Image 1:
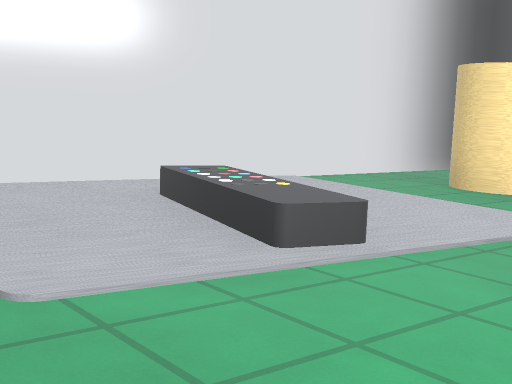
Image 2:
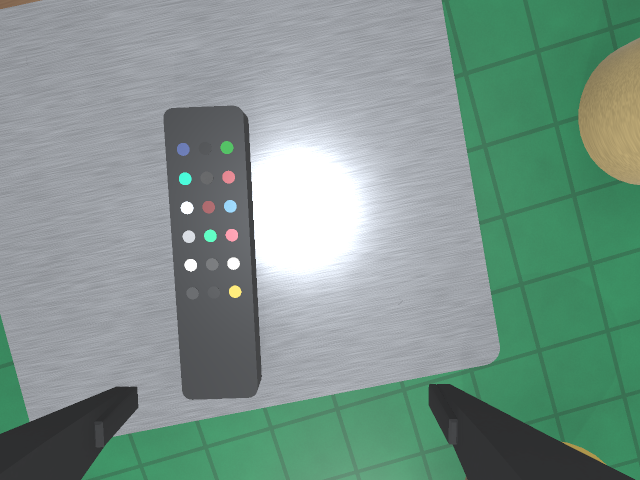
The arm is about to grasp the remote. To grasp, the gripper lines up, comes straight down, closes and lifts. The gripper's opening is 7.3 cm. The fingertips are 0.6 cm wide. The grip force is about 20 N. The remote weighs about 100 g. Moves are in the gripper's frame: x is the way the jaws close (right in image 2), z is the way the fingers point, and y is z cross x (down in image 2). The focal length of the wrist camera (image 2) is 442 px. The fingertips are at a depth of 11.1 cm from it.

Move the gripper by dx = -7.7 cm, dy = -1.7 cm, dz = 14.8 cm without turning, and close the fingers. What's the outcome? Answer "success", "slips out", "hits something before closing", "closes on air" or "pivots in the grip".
hits something before closing
